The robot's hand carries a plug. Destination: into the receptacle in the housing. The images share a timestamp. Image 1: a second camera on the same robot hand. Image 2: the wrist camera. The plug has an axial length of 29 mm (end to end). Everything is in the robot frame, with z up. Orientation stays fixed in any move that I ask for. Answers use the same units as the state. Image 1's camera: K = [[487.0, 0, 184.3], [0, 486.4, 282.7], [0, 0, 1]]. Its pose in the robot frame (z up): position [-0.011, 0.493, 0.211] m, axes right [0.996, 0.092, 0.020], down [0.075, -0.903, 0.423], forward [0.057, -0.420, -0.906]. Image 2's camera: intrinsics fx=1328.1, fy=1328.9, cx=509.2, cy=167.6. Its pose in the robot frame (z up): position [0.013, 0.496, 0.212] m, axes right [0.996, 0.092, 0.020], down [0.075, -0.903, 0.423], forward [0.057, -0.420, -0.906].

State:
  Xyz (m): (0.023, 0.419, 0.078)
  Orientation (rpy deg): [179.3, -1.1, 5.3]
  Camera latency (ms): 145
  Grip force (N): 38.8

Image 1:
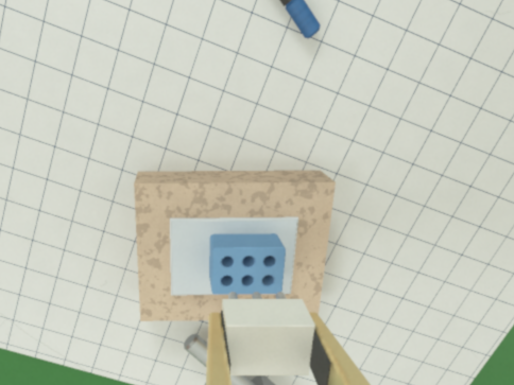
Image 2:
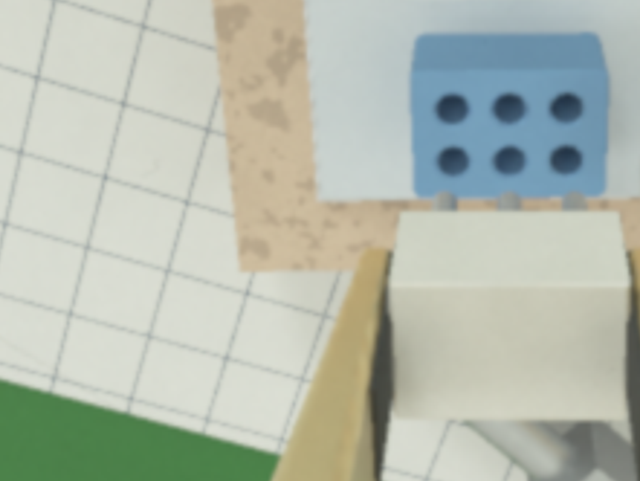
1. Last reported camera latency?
145 ms
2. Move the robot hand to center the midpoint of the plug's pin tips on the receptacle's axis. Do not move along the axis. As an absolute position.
(0.023, 0.422, 0.078)
